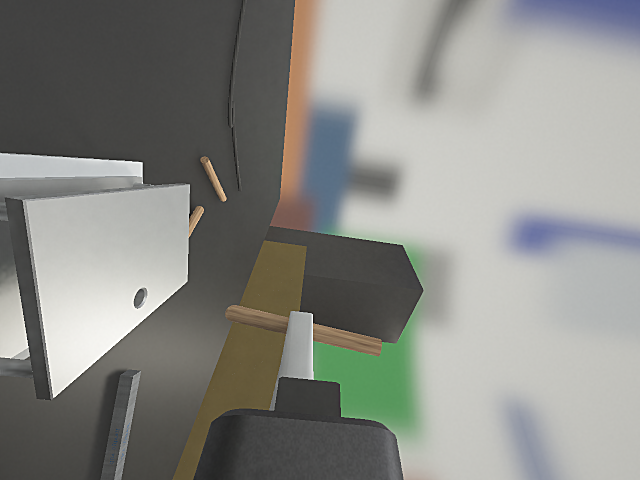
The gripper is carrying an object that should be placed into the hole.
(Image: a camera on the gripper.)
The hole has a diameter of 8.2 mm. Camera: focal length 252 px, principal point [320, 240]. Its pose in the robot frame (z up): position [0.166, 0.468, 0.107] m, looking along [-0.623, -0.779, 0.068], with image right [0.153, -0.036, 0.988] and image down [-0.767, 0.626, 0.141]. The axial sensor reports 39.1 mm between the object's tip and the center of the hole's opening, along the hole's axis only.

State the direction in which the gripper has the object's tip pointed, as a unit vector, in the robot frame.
[-0.02, -0.14, -0.99]
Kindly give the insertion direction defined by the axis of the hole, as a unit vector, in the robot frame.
[0.00, 0.00, -1.00]
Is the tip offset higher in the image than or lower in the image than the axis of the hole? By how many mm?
lower, 1 mm
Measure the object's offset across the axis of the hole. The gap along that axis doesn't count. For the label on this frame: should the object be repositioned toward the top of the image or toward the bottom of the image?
Top
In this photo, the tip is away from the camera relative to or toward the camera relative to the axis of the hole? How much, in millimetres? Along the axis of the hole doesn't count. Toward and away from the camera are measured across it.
away, 3 mm
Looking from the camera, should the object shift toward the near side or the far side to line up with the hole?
Near side
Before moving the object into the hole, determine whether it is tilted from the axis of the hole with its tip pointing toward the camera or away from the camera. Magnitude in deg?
away, 5 degrees
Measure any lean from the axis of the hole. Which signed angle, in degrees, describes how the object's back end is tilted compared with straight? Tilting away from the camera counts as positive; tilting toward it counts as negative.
-5°
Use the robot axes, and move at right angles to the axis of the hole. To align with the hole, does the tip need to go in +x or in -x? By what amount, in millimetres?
+x, 3 mm
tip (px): [226, 311]
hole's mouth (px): [140, 297]
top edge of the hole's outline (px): [143, 289]
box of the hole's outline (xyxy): [134, 289, 146, 306]
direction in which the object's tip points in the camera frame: [-0.98, -0.21, 0.05]
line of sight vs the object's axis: 71 degrees
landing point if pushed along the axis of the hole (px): [143, 301]
